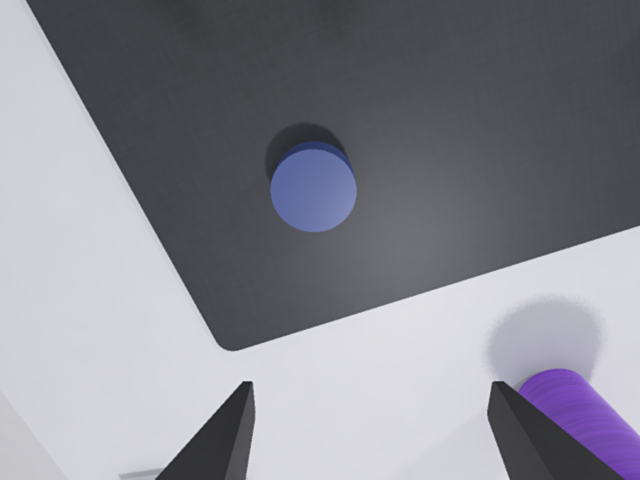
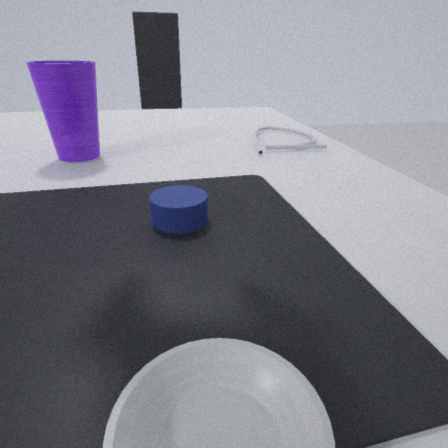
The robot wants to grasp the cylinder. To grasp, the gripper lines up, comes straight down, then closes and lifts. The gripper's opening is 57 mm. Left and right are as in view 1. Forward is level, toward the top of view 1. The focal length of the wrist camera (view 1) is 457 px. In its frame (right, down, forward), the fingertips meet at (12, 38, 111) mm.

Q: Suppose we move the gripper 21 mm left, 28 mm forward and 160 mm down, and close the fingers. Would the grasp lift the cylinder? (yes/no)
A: no

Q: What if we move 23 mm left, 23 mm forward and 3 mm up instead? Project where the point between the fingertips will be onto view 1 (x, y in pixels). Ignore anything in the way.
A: (273, 324)

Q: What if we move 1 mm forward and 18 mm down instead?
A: (365, 347)
